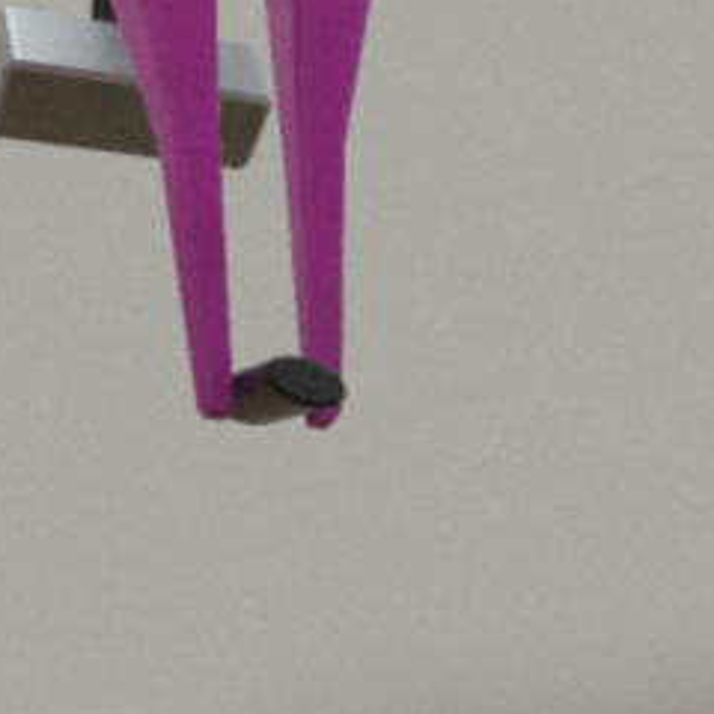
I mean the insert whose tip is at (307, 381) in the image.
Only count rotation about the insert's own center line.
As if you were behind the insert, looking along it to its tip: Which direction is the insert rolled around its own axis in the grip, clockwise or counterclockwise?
Counterclockwise

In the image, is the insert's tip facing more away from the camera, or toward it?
Toward

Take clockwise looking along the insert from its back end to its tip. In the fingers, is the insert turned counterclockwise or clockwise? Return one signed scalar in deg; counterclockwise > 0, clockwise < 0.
11.6
